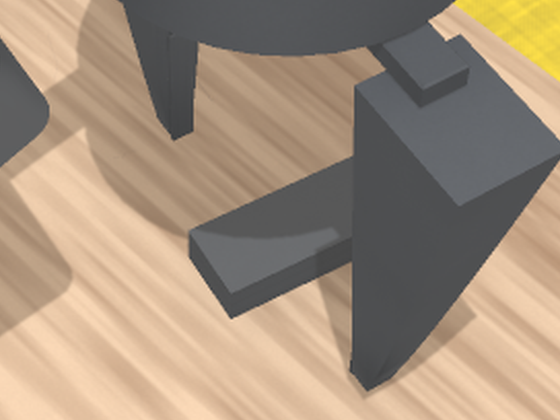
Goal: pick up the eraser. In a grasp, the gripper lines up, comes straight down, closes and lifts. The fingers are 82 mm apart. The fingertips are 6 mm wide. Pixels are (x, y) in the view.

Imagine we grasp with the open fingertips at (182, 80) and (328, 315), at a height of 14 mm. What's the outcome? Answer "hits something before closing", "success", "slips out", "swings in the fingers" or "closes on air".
closes on air
